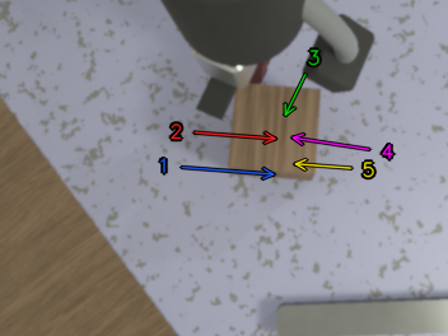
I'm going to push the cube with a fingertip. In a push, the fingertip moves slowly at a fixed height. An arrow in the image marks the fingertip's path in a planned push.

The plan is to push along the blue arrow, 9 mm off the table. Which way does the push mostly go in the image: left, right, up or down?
right

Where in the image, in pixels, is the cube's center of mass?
(276, 135)

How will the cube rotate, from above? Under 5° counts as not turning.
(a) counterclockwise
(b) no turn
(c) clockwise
a
